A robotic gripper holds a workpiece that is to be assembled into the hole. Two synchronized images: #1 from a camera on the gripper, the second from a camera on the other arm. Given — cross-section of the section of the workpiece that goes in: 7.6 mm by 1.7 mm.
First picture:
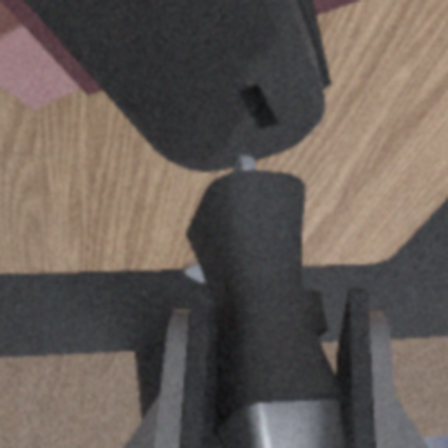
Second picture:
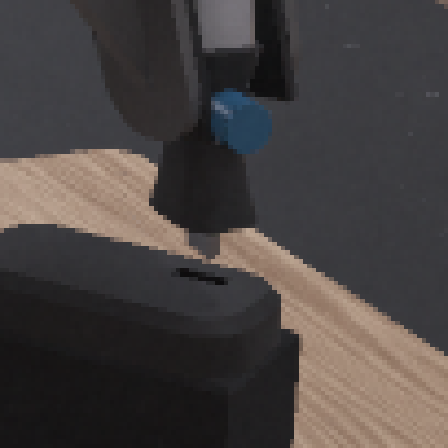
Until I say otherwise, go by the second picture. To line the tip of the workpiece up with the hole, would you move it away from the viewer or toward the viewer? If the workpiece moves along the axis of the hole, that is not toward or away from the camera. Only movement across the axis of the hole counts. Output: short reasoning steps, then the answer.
The second picture: tip at [202, 250], hole at [201, 276]
The first picture: tip at [237, 172], hole at [258, 108]
Let g be the gap along the axis, d the offset away from the second picture's camera, and s the offset to the right in the second picture
s ≈ 0.0 mm
In the second picture it looks 3.7 mm out along the axis: 0.92 g + 0.39 d = 3.7
In the first picture it looks -3.9 mm across the axis (right is positive): 0.79 d + 0.61 s = -3.9
Solving: g = 6.1 mm, d = -4.9 mm
=> away
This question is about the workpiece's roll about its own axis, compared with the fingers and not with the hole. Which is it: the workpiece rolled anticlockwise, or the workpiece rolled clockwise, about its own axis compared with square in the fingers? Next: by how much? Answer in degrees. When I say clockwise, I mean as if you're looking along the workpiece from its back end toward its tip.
20 degrees clockwise
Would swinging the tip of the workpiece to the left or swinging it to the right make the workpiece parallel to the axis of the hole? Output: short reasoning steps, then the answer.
Tip at [202, 250]
30 mm back along its center line: [204, 48]
If it were straight, that would be at [212, 51]
The difference has a component of 8.5 px to the left
At about 7.37 px/mm, that's 8.5 / 7.37 = 1.2 mm
Its back end leans asin(1.2 / 30) = 2° that way, so its tip points to the right
=> left
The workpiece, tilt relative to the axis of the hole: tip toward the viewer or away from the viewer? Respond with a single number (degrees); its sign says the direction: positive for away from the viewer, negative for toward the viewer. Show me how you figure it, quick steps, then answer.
If it were straight, the workpiece would be seen about 68° from end-on
It's seen about 69° from end-on
Its back end leans 69 - 68 = 1° away from the viewer, so its tip points toward the viewer
=> -1
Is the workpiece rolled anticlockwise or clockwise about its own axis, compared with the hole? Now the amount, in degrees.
37 degrees clockwise
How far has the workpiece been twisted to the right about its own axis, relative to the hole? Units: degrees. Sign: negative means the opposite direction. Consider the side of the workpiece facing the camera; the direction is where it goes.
-37
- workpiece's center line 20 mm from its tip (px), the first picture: [261, 321]
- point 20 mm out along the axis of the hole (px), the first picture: [285, 258]
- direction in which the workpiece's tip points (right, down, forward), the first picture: [-0.16, -0.93, 0.33]
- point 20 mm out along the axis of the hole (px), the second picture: [207, 149]
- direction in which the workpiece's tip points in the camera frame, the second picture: [-0.09, 0.91, 0.40]
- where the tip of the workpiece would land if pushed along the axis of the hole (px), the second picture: [200, 289]
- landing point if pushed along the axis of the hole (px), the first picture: [230, 129]
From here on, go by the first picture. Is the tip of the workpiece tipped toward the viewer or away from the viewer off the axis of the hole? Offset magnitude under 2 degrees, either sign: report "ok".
away
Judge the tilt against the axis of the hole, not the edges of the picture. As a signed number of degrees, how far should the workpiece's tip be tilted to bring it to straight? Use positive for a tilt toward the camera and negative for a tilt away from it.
+3°
